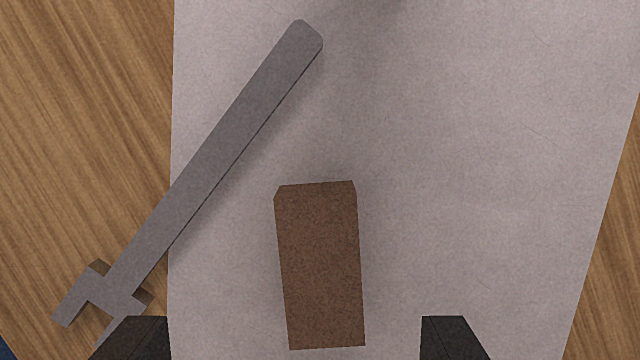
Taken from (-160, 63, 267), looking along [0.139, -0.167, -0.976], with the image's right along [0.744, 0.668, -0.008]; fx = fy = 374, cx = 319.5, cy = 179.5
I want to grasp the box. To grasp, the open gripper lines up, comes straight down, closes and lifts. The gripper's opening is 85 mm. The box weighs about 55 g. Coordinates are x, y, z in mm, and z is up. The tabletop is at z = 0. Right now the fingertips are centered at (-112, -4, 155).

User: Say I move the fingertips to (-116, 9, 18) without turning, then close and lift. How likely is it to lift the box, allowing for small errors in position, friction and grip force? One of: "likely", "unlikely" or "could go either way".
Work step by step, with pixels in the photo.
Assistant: Open fingertips: (256, 200) and (379, 199)
Their height above the table: 18 mm
Way in: clear.
The fingers overlap it by 19 mm from their tips.
Width at the pads: 53 mm
Once gripped, the pads press on it head-on.
Weight: about 55 g
Center of mass: (321, 263), 49 mm horizontally from the middle of where it's gripped
The pads can hold that.
Answer: likely

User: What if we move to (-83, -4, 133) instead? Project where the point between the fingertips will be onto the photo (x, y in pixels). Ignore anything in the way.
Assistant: (353, 350)

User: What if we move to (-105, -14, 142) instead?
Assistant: (295, 349)

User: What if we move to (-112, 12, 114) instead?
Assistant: (325, 259)

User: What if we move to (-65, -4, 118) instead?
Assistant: (378, 351)

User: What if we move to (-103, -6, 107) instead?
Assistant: (315, 291)
